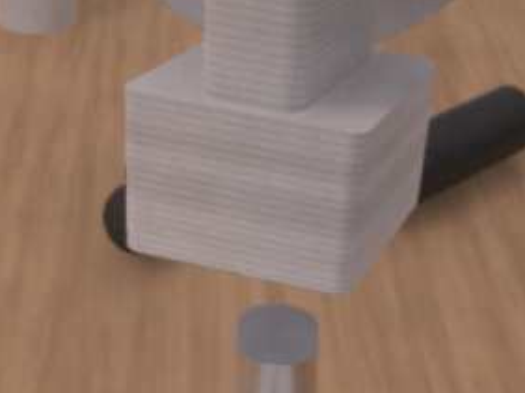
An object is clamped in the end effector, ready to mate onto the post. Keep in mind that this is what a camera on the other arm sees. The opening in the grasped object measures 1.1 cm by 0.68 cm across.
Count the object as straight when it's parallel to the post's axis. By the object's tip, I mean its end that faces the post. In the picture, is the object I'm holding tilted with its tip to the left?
Yes
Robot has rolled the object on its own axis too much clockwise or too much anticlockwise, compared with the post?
clockwise
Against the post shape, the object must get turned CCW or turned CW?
CCW
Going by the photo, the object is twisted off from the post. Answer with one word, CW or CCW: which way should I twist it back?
CCW
